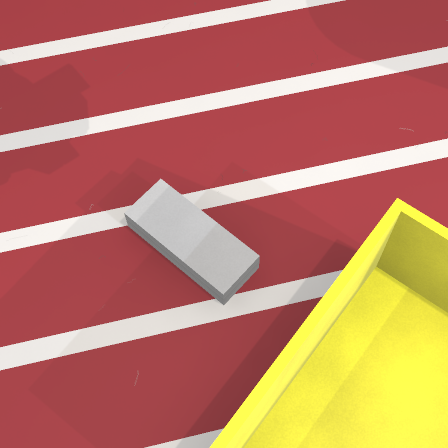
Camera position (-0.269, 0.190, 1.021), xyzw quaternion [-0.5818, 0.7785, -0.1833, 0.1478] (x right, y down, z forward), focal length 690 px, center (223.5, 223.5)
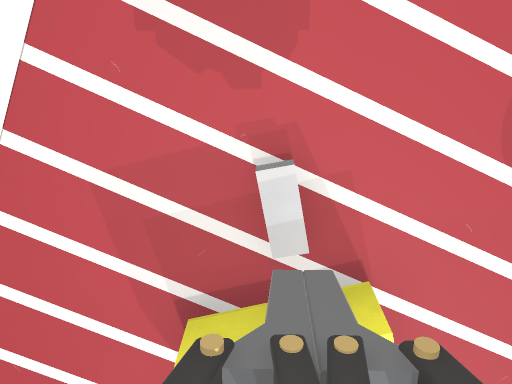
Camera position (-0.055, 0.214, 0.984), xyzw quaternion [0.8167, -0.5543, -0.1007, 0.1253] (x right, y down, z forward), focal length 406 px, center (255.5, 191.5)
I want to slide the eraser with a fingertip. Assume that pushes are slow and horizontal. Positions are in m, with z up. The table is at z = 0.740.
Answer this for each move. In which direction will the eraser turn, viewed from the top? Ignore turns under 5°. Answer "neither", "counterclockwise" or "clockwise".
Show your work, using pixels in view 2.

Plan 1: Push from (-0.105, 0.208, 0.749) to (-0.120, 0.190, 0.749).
Center of mass: (282, 209)
Path: (244, 144) to (263, 177)
The line of the push goes through the center of mass.
That leaves almost no lever to turn it.
Answer: neither
